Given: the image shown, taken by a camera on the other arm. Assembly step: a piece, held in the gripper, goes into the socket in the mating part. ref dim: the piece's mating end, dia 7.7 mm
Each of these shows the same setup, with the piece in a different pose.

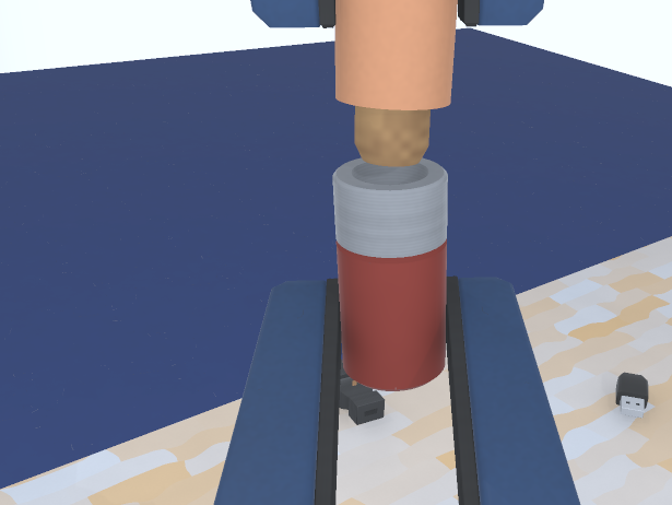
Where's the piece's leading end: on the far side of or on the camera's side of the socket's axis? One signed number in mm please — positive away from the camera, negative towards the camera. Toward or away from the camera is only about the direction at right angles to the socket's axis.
-0.1
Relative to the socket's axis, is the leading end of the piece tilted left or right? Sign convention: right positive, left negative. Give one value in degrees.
-3
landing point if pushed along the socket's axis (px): [391, 171]

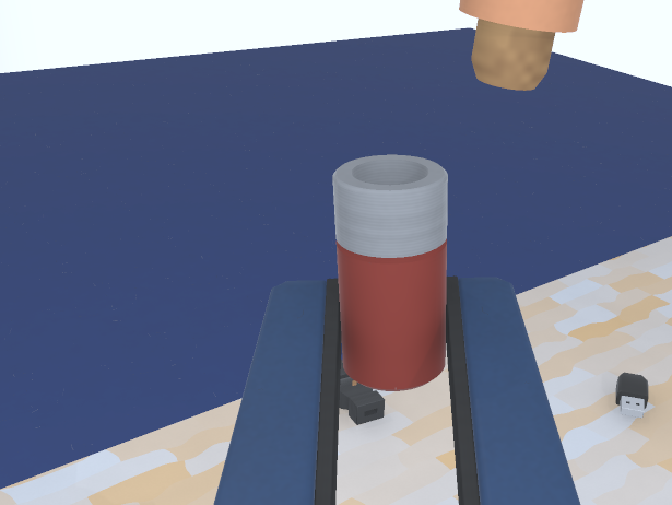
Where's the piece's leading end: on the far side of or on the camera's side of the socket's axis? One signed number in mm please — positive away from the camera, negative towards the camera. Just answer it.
0.8
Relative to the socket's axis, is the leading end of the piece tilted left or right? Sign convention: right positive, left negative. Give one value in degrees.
-9
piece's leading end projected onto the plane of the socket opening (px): [502, 170]

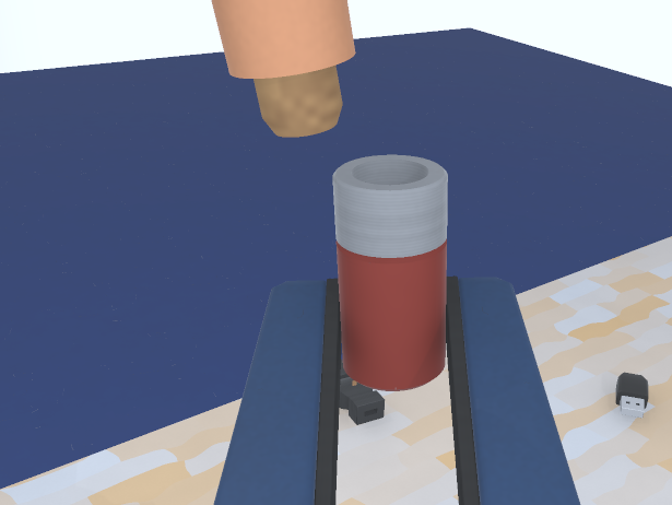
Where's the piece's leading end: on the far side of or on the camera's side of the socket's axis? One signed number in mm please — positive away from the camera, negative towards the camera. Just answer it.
-5.2
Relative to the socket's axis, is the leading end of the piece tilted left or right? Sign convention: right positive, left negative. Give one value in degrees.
7
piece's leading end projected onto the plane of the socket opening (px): [310, 191]

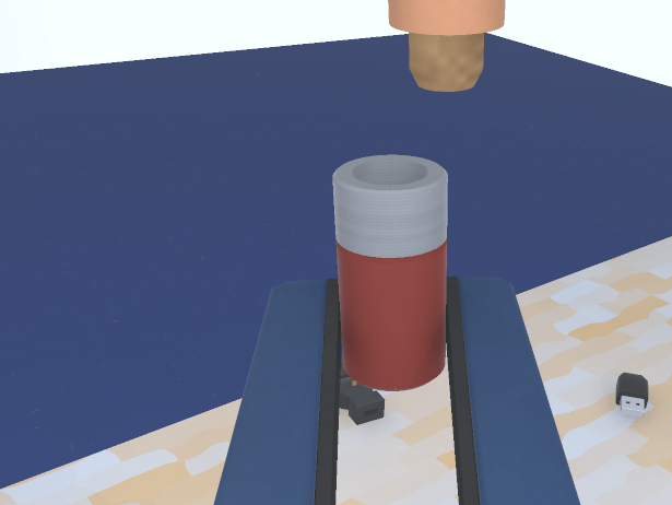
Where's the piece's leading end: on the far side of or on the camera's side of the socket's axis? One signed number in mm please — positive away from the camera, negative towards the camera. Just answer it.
4.2
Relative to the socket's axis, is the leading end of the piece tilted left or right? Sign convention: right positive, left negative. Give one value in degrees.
0
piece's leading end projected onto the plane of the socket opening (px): [445, 158]
